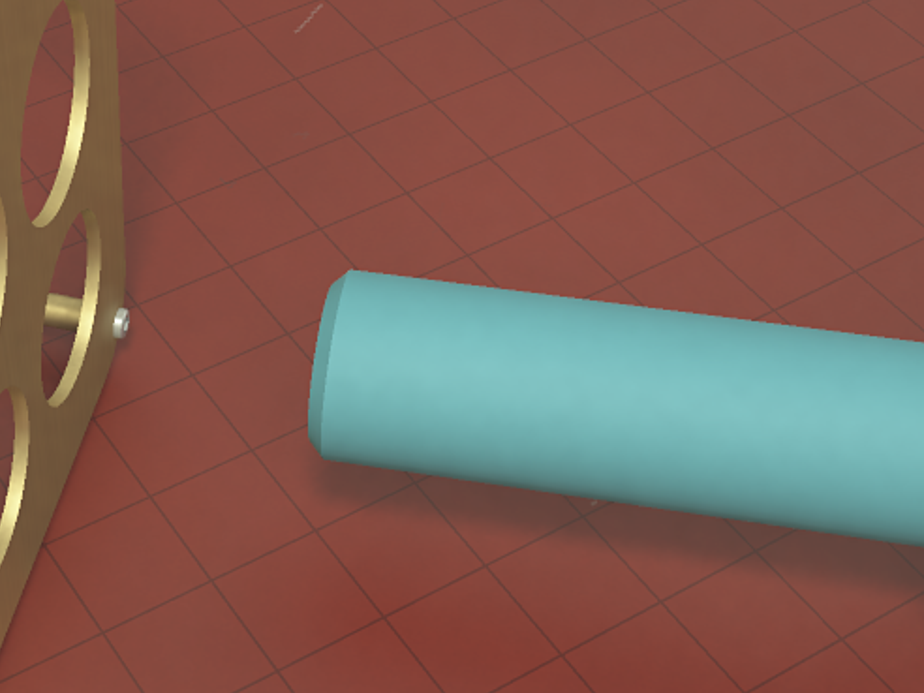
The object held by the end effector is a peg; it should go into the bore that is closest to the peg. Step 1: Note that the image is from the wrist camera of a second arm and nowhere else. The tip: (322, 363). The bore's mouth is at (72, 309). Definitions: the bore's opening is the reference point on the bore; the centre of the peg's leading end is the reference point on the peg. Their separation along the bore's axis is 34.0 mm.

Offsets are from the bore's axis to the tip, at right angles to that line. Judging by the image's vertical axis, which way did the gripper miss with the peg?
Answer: Down

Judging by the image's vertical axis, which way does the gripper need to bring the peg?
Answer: Up

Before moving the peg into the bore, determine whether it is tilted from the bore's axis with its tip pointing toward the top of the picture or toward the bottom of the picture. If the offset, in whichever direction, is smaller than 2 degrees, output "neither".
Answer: down

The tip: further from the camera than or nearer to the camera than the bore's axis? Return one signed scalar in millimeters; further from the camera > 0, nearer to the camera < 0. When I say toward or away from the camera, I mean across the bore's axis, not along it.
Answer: -1.4

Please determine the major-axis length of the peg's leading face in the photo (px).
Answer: 159

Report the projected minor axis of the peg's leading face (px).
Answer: 16

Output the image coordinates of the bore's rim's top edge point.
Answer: (89, 209)

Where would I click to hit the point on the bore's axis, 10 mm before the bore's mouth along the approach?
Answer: (145, 323)

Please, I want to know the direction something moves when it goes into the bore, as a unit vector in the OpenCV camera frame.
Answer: [-0.97, -0.21, 0.14]

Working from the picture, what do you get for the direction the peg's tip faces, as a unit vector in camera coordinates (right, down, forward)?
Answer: [-0.97, -0.15, 0.16]

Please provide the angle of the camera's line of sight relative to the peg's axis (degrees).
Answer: 84.0

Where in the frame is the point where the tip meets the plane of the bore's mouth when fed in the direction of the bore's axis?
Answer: (68, 314)

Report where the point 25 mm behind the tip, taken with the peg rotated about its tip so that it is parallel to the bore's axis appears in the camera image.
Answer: (516, 400)

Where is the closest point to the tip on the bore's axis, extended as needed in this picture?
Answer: (324, 357)

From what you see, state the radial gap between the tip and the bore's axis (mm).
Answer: 1.5
